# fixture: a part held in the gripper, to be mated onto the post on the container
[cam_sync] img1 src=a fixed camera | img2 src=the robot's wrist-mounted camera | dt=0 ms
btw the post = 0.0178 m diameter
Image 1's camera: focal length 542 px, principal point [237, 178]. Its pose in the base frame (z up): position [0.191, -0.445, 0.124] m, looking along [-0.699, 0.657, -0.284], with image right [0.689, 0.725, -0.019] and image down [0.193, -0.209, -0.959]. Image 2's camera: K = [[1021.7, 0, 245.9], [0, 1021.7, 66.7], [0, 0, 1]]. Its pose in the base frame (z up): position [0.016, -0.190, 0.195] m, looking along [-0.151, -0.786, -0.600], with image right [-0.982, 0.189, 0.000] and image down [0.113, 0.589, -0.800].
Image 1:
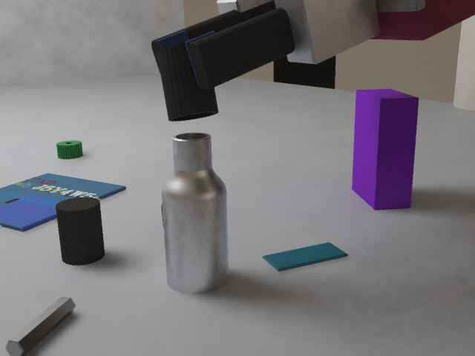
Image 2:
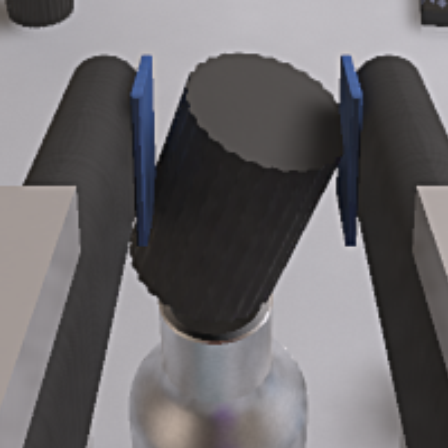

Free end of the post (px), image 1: [191, 136]
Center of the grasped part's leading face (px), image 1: [193, 116]
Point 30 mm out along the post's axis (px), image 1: [188, 69]
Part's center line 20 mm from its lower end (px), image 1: [186, 72]
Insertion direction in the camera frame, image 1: [0.02, 0.96, 0.28]
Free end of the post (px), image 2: [215, 296]
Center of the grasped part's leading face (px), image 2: [203, 258]
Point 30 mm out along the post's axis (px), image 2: [211, 149]
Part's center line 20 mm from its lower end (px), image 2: [244, 164]
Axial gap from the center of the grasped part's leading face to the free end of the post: 0.91 cm
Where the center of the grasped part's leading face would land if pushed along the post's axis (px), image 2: [204, 299]
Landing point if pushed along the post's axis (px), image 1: [194, 136]

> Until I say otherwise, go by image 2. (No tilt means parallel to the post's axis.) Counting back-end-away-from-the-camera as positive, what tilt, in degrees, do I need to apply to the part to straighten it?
2.0 degrees

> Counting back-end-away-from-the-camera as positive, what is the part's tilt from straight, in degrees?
-2.0 degrees

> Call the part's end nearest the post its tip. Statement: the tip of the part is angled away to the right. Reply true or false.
false

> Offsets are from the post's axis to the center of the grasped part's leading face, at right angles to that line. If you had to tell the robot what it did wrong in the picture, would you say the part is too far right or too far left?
I'd say it's too far left.

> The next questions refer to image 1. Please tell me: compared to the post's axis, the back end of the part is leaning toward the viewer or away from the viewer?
Away

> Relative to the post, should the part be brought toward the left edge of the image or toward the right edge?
It should be brought toward the left edge.

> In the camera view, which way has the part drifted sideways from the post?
To the right
